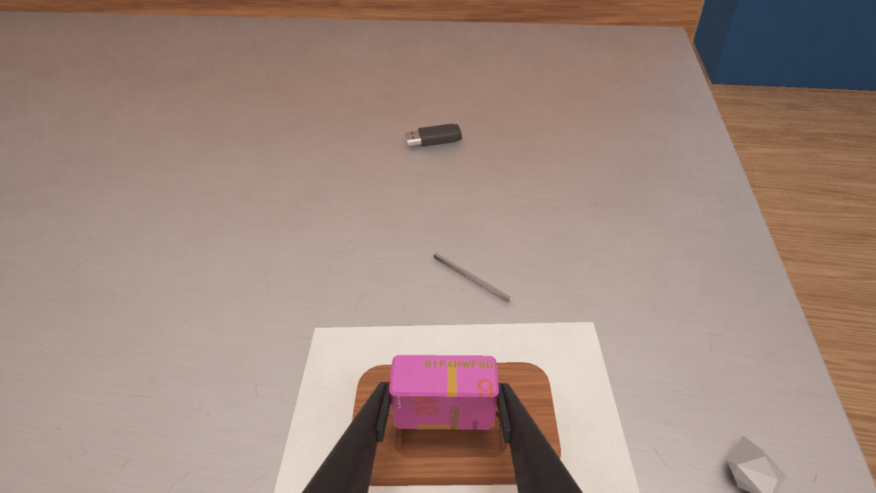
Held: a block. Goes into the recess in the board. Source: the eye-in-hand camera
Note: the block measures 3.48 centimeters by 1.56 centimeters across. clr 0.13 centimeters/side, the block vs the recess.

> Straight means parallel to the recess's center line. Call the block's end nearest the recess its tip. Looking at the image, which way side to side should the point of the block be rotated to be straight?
Right

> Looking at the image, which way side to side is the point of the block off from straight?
Left

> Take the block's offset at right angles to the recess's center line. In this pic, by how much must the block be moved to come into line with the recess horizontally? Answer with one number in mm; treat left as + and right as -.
-2.0 mm
